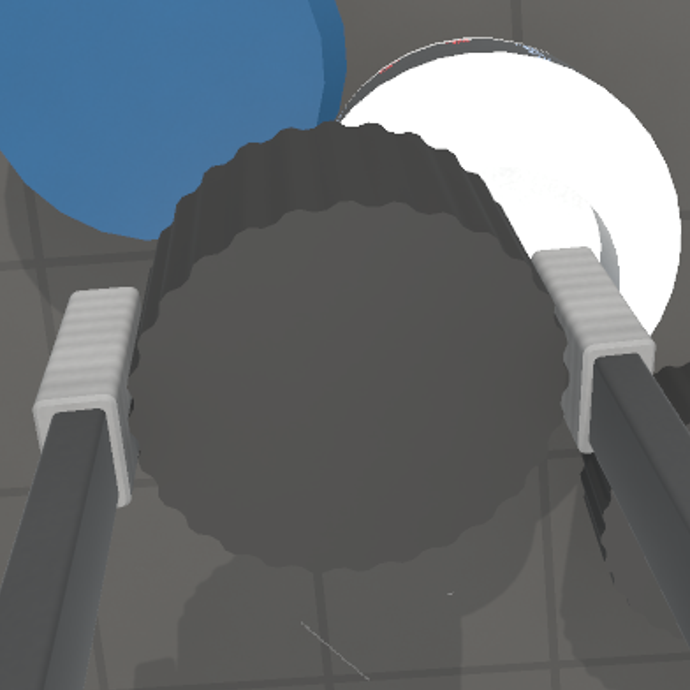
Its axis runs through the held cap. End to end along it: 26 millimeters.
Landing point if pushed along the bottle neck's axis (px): (346, 257)
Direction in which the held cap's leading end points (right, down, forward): [-0.14, -0.36, 0.92]
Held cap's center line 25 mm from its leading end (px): (354, 395)
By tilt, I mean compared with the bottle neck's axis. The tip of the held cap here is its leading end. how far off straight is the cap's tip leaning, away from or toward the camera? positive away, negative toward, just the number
-12°
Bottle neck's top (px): (499, 283)
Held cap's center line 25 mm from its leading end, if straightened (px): (323, 361)
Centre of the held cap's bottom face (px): (338, 293)
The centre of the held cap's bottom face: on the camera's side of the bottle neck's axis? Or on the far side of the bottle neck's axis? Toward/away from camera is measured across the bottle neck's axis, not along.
Camera's side
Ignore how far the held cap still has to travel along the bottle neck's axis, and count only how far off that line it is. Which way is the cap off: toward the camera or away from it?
Toward the camera, 5.6 mm.
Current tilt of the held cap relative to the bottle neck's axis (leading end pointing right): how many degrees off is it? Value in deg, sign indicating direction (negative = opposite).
-8
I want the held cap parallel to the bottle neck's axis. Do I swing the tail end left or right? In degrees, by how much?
Left, 8°
